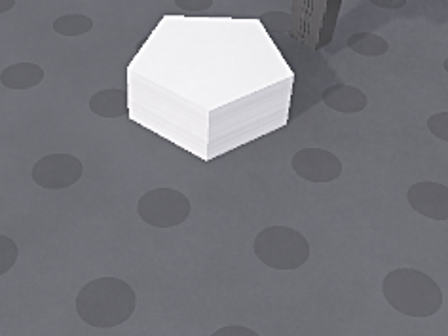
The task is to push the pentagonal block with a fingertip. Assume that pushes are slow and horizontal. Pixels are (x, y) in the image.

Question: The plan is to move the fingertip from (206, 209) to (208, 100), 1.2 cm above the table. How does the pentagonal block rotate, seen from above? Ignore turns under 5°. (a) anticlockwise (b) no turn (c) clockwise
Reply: b
